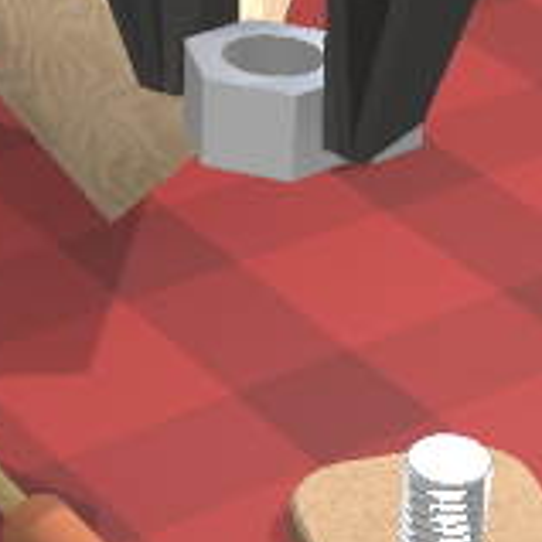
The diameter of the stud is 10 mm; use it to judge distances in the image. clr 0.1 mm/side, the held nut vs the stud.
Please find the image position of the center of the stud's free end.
(449, 458)

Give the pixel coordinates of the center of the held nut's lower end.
(269, 143)

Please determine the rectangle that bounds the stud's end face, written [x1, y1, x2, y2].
[406, 433, 491, 483]

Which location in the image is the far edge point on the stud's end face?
(449, 433)

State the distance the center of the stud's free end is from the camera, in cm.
22.0 cm

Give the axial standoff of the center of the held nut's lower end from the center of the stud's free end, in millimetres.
32

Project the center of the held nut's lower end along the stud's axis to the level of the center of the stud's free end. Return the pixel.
(268, 416)

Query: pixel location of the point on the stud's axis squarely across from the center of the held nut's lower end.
(474, 184)

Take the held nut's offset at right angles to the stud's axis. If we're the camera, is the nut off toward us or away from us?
away from us

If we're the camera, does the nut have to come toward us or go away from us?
toward us

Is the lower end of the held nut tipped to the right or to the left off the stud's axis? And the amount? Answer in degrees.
2 degrees left
